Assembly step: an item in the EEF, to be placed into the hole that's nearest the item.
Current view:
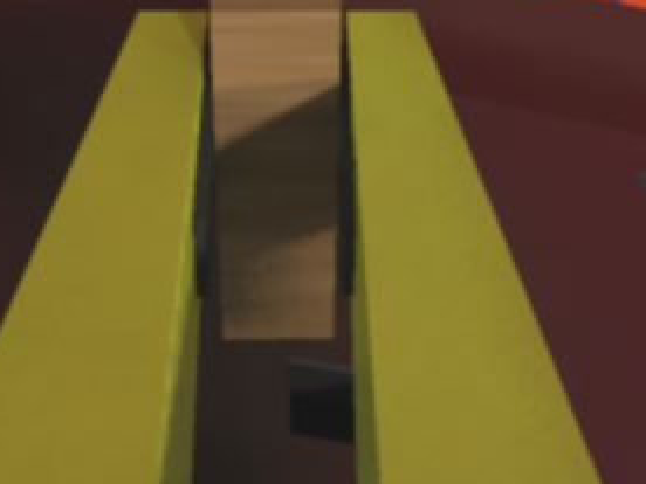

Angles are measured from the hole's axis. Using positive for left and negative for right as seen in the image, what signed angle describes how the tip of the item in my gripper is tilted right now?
-12°
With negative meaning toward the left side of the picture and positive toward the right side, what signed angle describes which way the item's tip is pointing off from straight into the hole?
+12°
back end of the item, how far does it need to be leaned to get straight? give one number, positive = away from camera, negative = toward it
+14°
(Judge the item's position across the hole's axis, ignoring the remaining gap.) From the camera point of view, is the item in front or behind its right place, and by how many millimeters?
In front, 3.1 mm
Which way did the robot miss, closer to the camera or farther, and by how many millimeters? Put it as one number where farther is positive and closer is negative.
-3.1 mm
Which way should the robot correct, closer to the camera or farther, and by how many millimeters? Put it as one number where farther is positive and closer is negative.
+3.1 mm
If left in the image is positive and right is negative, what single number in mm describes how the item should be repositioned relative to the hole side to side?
-9.9 mm
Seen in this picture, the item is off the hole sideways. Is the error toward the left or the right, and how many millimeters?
Toward the left, 9.9 mm
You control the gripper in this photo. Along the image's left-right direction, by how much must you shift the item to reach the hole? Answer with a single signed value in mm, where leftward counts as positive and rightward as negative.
-9.9 mm
